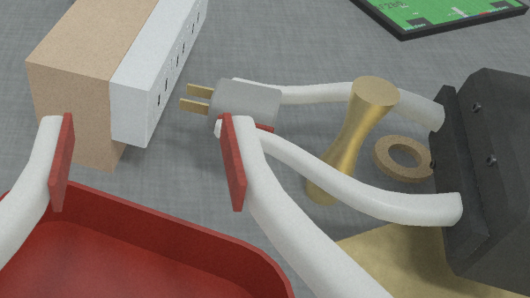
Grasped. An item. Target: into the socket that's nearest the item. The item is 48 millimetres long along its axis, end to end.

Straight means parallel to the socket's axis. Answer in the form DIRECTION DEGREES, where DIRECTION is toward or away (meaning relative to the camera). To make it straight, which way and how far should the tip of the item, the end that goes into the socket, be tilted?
toward 3
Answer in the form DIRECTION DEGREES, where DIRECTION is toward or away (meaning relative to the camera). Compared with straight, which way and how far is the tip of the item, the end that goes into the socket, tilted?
away 3
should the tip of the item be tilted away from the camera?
no
